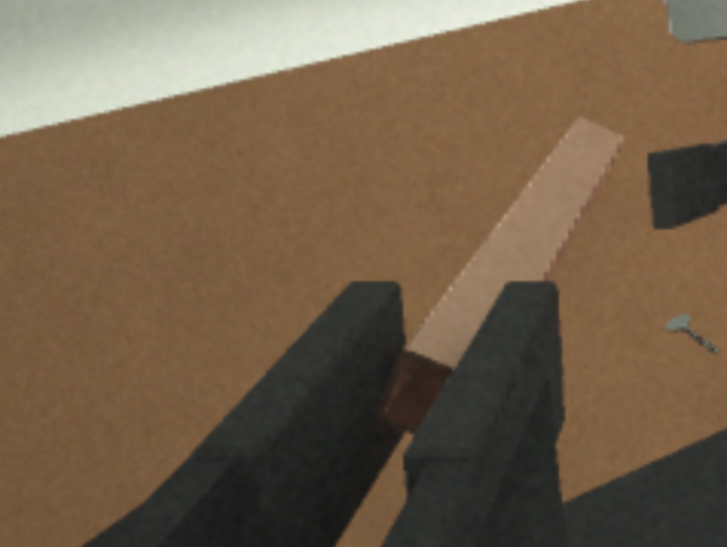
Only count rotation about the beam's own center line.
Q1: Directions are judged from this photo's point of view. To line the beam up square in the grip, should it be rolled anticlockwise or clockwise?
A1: Anticlockwise
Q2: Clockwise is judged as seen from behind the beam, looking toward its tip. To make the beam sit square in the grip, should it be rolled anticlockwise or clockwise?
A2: Anticlockwise
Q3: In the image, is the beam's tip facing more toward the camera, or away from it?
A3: Away
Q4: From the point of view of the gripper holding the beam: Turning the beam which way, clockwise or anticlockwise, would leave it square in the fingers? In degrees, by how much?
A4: Anticlockwise, 24°
